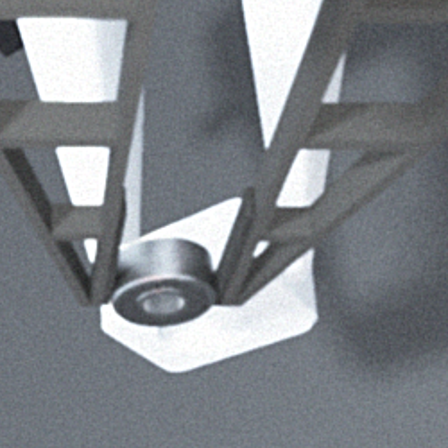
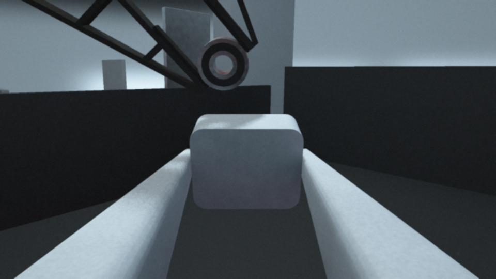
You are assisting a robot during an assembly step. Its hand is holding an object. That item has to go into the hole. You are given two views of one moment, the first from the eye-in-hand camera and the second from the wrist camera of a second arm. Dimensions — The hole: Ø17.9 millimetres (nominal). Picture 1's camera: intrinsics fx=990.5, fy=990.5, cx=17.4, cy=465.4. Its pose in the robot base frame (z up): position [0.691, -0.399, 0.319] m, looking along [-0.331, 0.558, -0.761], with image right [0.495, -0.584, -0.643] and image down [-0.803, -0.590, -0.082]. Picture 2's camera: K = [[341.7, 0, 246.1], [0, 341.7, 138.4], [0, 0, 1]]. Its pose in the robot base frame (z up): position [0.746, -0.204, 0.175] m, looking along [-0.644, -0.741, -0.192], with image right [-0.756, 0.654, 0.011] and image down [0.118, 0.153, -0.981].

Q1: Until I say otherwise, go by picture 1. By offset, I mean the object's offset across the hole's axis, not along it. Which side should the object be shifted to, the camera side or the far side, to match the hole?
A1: The far side, 31 mm.
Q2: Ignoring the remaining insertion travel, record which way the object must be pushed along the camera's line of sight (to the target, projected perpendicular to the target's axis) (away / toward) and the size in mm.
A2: Away, 31 mm
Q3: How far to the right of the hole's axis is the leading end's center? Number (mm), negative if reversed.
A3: -7
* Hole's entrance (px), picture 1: (203, 331)
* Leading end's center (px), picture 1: (161, 265)
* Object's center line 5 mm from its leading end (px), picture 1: (162, 290)
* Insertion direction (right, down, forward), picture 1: [0.00, -0.94, 0.35]
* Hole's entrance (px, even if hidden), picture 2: (250, 151)
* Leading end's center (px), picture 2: (223, 65)
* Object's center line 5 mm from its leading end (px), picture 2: (224, 62)
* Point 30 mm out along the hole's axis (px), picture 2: (249, 124)
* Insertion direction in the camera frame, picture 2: [0.00, 0.37, -0.93]
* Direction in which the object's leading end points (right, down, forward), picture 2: [0.00, 0.37, -0.93]
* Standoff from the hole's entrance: 3 mm
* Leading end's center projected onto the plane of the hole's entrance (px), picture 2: (222, 66)
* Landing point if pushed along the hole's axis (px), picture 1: (160, 249)
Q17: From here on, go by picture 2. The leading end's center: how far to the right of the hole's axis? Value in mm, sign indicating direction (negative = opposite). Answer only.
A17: -12
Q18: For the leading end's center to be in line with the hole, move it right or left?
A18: Right
